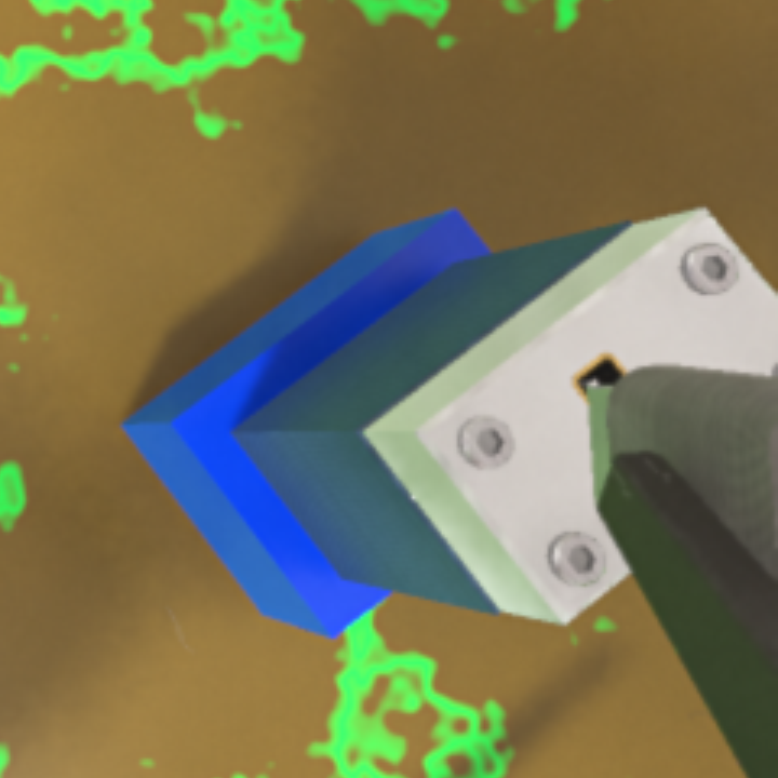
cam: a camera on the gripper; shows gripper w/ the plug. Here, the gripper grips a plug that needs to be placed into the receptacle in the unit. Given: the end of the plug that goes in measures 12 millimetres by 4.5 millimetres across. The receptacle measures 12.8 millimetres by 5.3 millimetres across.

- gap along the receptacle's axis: 31.5 mm
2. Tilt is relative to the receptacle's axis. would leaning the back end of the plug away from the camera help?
yes
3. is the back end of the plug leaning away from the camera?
no
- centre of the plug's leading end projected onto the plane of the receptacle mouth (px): (465, 445)
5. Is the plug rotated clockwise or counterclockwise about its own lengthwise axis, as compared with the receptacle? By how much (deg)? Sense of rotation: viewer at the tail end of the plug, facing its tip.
34 degrees clockwise
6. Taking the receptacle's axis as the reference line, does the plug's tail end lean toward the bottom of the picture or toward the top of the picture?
down
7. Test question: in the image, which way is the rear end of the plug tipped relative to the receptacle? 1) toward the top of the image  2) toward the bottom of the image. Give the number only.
2
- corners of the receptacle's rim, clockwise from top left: (574, 381), (607, 355), (678, 443), (645, 469)
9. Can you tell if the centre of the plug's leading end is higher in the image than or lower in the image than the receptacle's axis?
lower
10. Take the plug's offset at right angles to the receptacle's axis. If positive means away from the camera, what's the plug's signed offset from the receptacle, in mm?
-19.6 mm
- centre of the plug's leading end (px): (614, 446)
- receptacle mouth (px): (626, 412)
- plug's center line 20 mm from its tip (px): (707, 470)
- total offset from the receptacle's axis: 19.9 mm
